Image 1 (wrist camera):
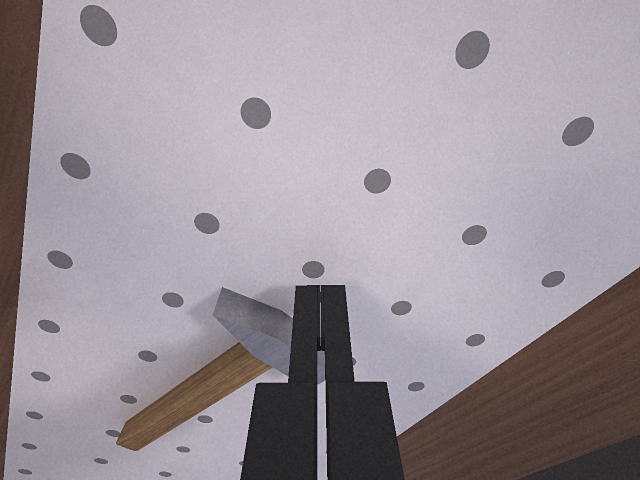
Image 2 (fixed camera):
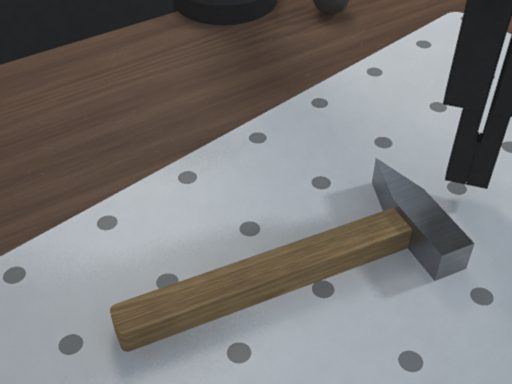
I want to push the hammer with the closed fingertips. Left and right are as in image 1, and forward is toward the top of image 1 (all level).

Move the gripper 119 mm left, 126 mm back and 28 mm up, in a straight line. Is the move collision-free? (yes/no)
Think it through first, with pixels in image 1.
Path of the gripper's tip: (320, 292) to (135, 466)
Height above the table: 12 mm to 40 mm
After 24 mm, a finger hits the hammer at (265, 334).
Answer: no

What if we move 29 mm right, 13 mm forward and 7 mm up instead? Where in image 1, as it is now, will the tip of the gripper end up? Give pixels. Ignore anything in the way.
(383, 281)
